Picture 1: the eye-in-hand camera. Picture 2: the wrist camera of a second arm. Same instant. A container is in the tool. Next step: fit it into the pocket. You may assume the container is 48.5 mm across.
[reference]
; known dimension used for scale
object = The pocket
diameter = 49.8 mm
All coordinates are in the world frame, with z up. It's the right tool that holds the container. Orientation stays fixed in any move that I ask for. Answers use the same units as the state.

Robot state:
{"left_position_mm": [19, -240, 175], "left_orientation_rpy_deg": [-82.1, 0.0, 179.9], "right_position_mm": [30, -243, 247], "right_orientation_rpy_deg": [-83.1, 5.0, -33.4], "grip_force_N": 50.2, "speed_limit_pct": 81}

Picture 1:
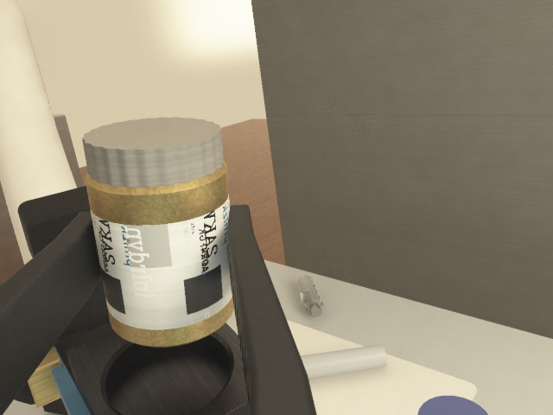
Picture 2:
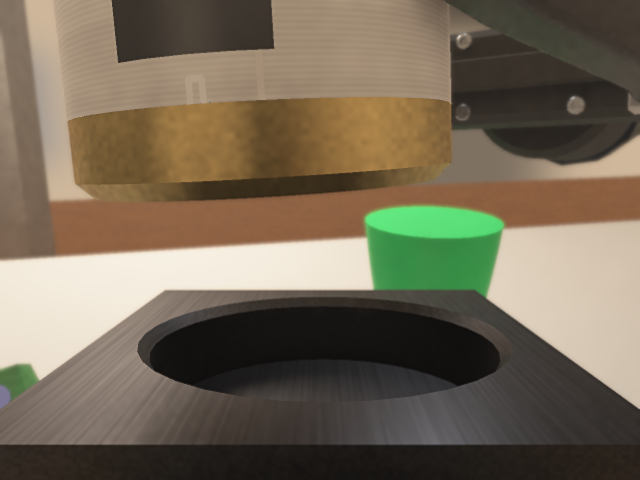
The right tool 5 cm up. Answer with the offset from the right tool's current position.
[0, 0, 50]
